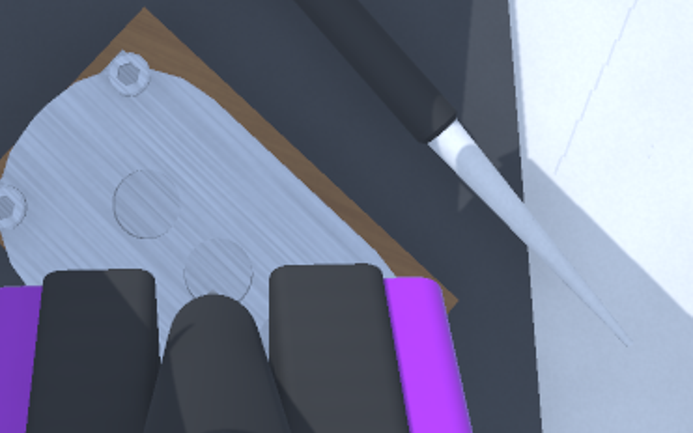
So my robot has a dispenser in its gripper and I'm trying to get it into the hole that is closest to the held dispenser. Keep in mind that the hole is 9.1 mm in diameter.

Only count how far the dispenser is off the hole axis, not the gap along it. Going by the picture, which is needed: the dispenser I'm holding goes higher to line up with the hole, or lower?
higher
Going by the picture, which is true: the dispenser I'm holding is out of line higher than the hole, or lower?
lower
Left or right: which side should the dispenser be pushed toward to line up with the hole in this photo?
right
